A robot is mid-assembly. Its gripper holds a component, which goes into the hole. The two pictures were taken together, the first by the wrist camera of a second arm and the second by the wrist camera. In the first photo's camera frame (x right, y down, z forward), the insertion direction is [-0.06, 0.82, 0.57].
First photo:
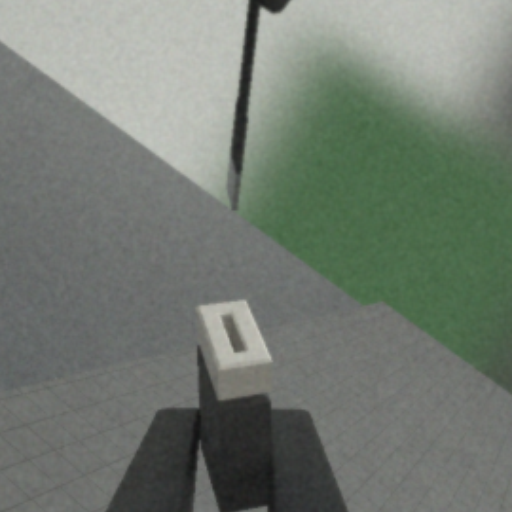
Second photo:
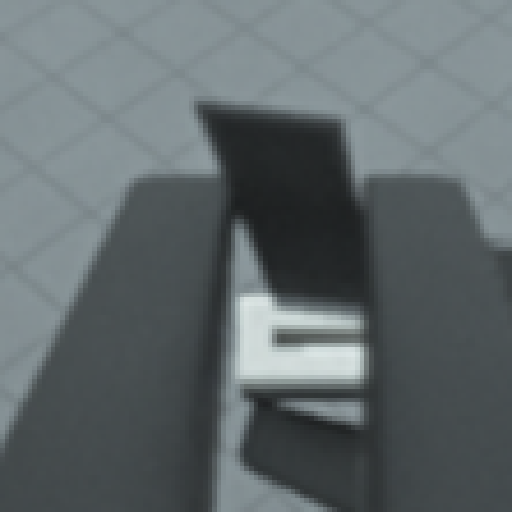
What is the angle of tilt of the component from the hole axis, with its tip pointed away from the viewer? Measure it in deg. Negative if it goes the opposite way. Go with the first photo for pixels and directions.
-6.9
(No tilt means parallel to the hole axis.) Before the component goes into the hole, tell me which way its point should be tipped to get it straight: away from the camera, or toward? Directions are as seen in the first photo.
Away
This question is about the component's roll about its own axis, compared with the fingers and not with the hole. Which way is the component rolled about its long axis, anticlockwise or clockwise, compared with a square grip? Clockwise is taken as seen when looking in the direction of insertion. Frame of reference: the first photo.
Clockwise
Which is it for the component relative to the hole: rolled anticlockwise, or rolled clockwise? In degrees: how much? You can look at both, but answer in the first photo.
8.4° clockwise
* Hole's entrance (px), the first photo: (232, 330)
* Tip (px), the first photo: (231, 198)
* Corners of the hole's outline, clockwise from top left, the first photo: (219, 313), (230, 311), (246, 349), (234, 351)
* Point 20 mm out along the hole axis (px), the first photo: (231, 182)
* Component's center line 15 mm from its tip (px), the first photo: (247, 60)
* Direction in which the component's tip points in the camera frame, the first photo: [-0.16, 0.88, 0.45]
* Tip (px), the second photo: (329, 313)
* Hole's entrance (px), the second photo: (326, 338)
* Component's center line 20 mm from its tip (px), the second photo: (304, 230)
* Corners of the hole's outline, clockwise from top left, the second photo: (272, 328), (380, 328), (380, 348), (272, 348)
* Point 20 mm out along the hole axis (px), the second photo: (331, 310)
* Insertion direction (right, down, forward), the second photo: [-0.11, 0.28, 0.96]
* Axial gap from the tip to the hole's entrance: 18 mm
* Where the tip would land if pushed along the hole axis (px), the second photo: (325, 338)
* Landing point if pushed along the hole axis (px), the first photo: (232, 330)
